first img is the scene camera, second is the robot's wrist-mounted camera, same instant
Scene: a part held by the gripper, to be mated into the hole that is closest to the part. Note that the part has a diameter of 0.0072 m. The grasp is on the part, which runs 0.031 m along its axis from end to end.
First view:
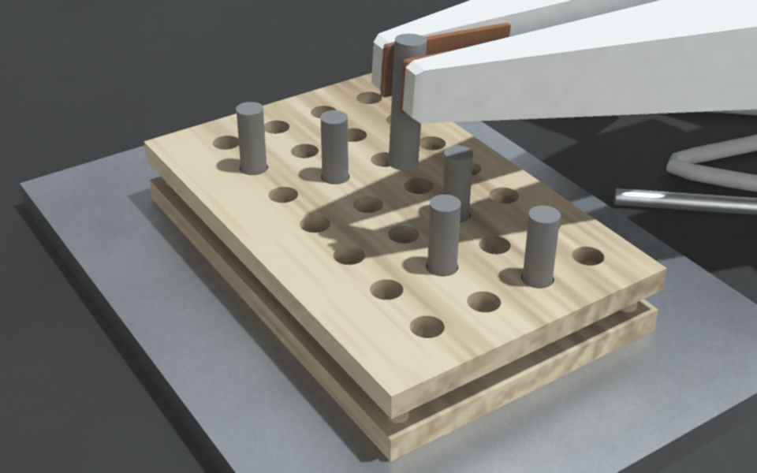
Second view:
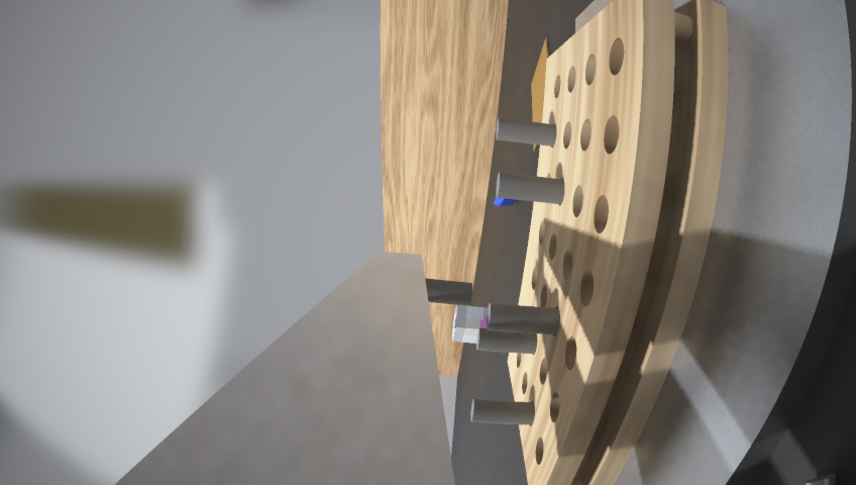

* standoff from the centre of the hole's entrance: 22.5 mm
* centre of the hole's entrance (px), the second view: (543, 297)
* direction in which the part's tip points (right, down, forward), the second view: [0.99, 0.10, -0.01]
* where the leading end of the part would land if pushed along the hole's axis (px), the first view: (401, 240)
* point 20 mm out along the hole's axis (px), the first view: (405, 166)
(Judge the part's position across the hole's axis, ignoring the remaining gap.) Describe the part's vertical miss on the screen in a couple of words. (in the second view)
Too far down
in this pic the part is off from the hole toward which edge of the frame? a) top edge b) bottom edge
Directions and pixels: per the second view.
b
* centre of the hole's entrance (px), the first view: (403, 234)
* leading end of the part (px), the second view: (470, 294)
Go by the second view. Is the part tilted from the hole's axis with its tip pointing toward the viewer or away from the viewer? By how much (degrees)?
4° away
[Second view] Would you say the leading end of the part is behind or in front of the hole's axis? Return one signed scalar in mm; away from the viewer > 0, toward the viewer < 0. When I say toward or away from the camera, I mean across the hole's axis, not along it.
2.5
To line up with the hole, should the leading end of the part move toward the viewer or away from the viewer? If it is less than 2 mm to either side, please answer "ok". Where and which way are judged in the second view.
toward
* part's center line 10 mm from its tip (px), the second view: (438, 291)
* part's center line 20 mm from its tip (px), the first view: (407, 85)
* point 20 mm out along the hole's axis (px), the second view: (479, 292)
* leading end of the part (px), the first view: (403, 163)
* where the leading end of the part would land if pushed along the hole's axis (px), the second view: (541, 300)
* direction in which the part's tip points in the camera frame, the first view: [-0.04, 0.85, 0.53]
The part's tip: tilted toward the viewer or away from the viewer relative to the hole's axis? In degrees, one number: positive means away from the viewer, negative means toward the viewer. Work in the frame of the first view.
-3
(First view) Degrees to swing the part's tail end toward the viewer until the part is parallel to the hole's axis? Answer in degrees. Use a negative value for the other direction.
3
